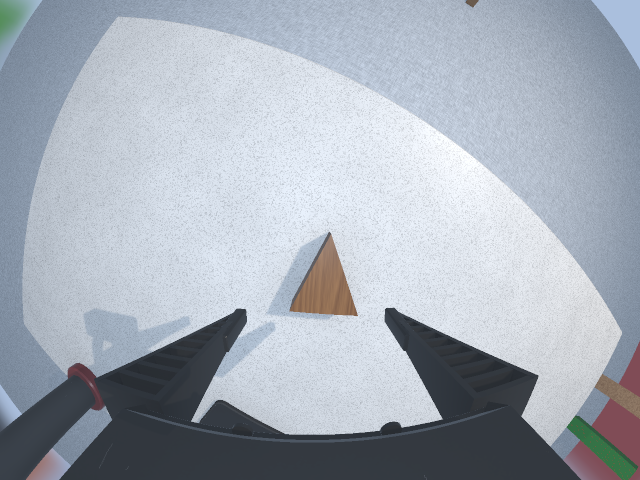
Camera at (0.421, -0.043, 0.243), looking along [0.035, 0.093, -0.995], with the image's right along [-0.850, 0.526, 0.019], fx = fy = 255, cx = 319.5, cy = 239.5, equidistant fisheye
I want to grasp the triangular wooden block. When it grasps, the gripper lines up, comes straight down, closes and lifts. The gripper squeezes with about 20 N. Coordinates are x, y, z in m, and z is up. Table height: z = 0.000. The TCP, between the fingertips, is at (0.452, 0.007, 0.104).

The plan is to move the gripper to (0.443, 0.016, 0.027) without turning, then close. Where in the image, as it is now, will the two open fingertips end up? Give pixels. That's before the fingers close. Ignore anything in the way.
(282, 285) and (375, 284)

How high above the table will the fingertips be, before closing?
0.027 m

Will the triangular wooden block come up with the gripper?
Yes.
